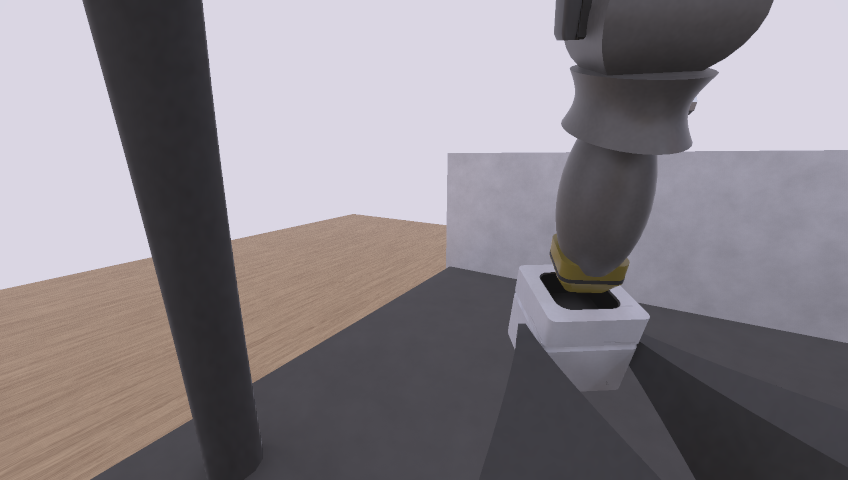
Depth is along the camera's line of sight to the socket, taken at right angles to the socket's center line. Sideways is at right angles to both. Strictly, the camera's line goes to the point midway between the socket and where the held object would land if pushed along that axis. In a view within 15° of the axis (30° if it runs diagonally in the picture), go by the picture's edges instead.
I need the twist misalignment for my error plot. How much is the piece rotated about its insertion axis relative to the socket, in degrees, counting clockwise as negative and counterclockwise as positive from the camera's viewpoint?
-11°
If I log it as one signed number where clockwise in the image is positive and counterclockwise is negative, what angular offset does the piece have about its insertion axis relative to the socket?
11°
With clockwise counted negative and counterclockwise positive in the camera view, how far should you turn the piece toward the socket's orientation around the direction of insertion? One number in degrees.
+11°
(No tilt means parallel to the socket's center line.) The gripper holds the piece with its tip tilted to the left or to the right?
The tip is tilted to the right.
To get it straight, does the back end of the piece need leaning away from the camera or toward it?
Away from the camera
